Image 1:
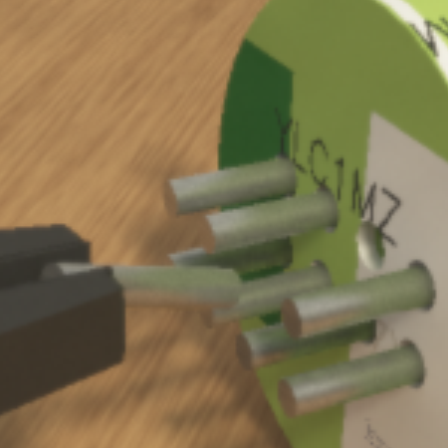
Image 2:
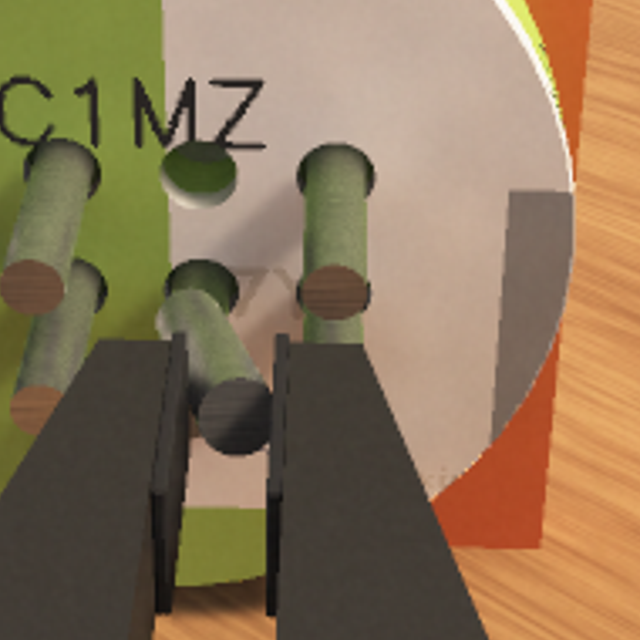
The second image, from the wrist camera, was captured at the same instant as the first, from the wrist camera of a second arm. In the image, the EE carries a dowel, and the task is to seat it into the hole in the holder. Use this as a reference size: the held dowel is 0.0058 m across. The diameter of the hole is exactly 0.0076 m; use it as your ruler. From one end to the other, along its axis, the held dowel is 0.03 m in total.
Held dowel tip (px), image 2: (189, 321)
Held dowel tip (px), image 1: (227, 288)
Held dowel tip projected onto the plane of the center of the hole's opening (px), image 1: (373, 253)
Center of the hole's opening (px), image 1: (370, 245)
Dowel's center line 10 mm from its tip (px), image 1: (174, 287)

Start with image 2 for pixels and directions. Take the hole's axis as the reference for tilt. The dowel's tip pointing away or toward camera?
away

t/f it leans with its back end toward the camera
true
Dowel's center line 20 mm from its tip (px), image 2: (219, 380)
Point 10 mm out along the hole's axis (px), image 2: (191, 227)

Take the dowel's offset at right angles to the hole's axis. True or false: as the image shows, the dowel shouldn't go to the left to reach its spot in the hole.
False

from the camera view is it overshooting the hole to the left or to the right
to the right
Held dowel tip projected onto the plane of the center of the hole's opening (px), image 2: (207, 184)
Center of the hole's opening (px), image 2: (198, 175)

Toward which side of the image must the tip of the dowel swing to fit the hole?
Right

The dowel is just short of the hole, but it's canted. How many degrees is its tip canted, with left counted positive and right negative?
+8°
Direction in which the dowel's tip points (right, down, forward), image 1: [0.74, -0.05, 0.67]

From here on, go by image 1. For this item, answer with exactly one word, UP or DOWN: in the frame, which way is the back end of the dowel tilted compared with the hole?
UP

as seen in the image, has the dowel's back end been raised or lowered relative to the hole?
it's been raised.
